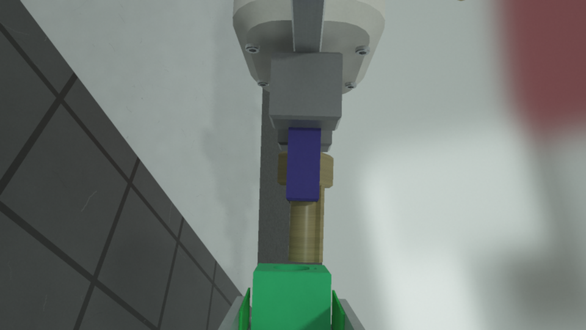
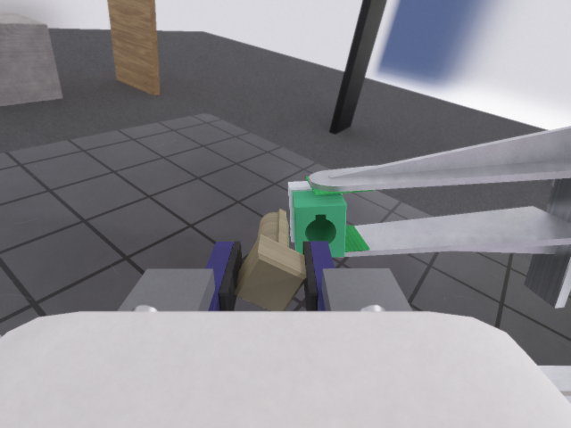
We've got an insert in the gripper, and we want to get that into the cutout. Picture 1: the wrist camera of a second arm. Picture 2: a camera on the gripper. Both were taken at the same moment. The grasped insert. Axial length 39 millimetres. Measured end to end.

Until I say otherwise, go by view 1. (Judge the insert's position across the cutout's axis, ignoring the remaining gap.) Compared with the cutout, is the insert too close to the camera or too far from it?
Too far
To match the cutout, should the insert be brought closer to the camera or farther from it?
Closer
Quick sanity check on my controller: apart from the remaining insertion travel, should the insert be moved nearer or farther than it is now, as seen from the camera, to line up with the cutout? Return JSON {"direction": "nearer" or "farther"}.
{"direction": "nearer"}
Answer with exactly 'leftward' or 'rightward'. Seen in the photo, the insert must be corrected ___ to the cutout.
leftward
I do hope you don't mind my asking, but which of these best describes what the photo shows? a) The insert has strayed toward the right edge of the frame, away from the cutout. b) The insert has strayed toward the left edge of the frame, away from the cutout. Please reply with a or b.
a
